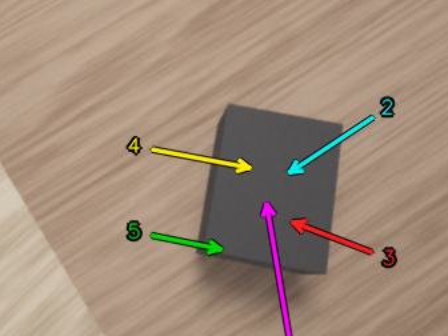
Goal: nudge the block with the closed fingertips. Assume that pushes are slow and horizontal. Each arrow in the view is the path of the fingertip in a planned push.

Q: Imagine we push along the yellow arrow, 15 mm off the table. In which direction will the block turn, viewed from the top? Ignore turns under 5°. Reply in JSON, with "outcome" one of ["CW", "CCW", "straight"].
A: {"outcome": "CW"}
